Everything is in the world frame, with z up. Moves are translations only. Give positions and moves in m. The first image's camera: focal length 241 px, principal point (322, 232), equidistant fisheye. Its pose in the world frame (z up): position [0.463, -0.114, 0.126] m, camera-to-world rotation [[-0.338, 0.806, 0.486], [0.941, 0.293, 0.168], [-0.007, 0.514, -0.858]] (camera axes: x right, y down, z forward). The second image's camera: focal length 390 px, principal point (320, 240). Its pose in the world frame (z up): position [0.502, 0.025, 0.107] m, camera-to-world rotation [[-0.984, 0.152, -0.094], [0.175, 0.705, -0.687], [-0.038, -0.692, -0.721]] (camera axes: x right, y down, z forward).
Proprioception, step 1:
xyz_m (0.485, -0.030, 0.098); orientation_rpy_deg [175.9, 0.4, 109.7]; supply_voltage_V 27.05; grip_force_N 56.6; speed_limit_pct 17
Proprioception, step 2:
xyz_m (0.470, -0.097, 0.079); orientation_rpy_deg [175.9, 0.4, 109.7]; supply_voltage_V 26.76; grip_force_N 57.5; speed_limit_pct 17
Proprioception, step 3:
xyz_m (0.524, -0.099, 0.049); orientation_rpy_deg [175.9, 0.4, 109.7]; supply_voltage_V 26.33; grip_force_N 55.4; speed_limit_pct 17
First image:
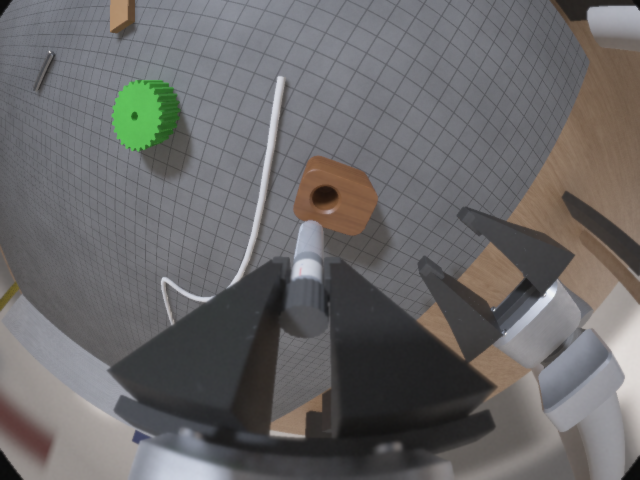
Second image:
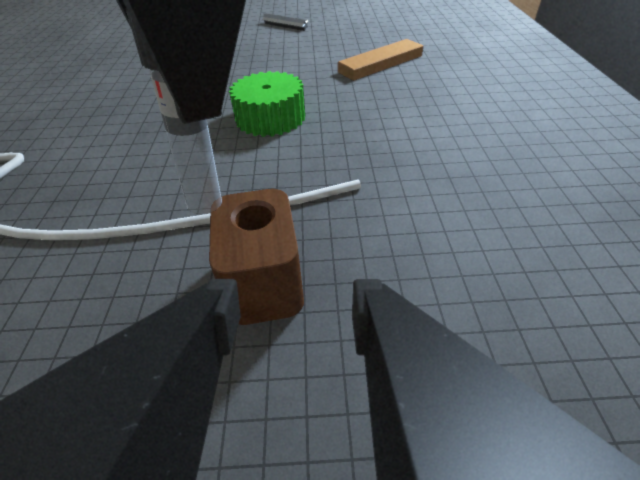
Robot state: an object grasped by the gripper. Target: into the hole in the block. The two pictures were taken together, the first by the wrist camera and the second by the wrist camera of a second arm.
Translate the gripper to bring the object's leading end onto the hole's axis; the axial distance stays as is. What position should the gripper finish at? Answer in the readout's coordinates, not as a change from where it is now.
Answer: (0.506, -0.097, 0.049)
